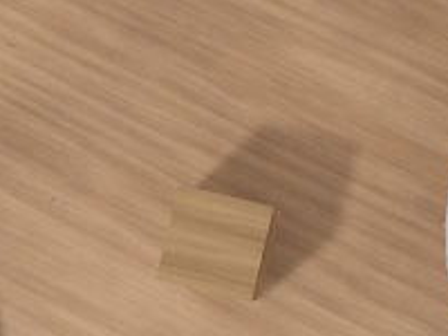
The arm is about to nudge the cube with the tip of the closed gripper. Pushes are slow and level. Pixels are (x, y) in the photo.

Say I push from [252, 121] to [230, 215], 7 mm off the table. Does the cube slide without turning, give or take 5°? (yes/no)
yes

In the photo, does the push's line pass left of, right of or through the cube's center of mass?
Through it

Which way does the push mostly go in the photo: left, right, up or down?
down
